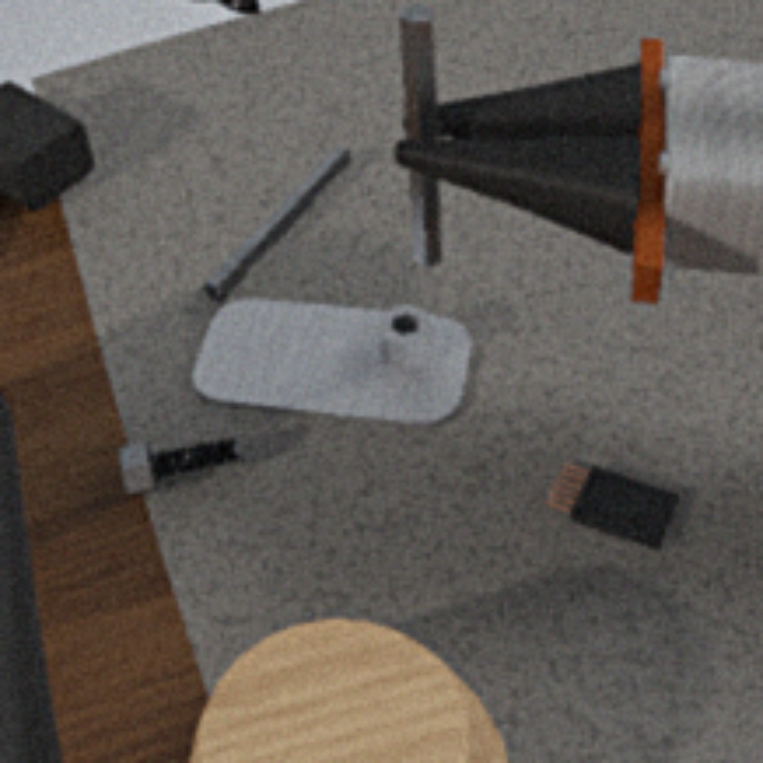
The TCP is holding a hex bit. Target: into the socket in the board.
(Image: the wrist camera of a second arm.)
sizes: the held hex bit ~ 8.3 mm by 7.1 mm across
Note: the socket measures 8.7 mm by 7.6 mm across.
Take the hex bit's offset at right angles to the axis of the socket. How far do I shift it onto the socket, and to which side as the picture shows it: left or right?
7.6 mm to the left
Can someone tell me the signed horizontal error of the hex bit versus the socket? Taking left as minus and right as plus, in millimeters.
+7.6 mm
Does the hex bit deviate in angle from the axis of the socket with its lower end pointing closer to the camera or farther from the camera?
Closer
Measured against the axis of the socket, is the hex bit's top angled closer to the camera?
No
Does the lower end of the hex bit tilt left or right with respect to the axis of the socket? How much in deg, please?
0 degrees
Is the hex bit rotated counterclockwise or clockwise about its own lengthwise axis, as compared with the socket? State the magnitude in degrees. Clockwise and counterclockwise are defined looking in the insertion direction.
Hard to tell from this view: probably between 20 degrees clockwise and 18 degrees counterclockwise. I'd look again from closer, or from another side.
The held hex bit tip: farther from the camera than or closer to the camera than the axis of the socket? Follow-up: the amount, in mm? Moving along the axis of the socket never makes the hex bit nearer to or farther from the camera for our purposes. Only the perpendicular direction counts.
0.4 mm closer
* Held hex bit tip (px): (428, 258)
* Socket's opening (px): (405, 324)
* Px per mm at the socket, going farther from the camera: 2.6
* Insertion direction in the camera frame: [0.07, 0.69, 0.72]
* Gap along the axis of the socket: 25.6 mm
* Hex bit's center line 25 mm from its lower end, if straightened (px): (424, 186)
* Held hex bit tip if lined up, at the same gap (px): (399, 258)
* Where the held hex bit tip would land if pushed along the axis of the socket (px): (432, 323)
